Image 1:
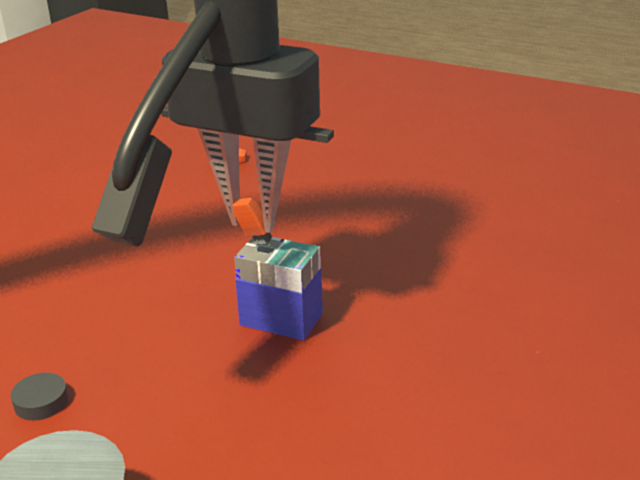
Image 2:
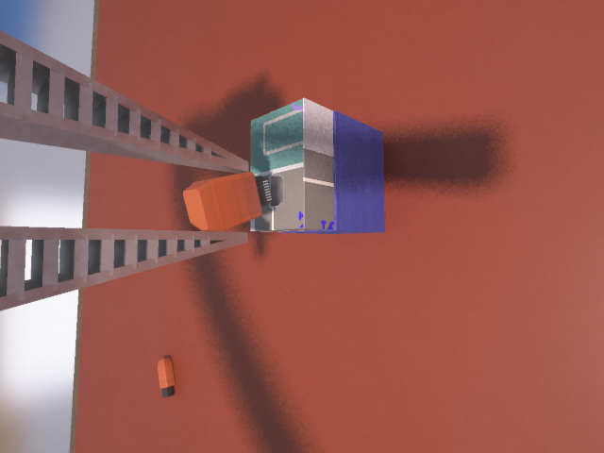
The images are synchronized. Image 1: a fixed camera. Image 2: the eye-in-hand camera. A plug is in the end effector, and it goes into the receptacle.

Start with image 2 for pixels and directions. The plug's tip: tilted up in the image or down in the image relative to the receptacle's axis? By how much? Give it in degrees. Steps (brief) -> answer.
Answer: Tip at (263, 190)
30 mm back along its center line: (213, 205)
If it were straight, that would be at (200, 181)
The difference has a component of 20.7 px down in the image
At about 2.73 px/mm, that's 20.7 / 2.73 = 7.6 mm
Its rear end leans asin(7.6 / 30) = 15° that way, so its tip points up in the image
Answer: up, 15°
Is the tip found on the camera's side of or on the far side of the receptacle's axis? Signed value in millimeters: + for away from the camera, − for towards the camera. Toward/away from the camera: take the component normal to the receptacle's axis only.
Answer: 0.1
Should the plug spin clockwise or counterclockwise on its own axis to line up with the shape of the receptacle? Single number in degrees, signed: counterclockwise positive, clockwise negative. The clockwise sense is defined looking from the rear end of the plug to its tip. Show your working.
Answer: Across its tip, its midline runs from (260, 175) to (266, 205)
Matched to the receptacle, that would run from (259, 175) to (266, 205)
So it's rolled about 1° clockwise
Answer: 1
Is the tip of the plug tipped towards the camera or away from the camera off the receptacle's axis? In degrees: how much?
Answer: away, 16°
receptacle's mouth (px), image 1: (265, 249)
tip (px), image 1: (263, 240)
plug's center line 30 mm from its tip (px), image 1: (247, 210)
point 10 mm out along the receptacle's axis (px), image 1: (264, 238)
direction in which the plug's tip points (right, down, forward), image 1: [0.38, 0.75, 0.54]
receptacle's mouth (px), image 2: (276, 190)
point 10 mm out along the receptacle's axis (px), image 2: (259, 188)
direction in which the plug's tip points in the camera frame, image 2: [0.50, -0.26, 0.83]
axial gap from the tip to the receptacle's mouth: 7.7 mm
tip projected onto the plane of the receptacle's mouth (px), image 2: (276, 192)
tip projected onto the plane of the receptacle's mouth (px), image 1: (264, 249)
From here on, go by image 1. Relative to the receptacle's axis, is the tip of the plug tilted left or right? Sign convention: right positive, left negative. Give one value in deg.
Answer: 21
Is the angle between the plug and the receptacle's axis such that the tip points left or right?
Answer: right
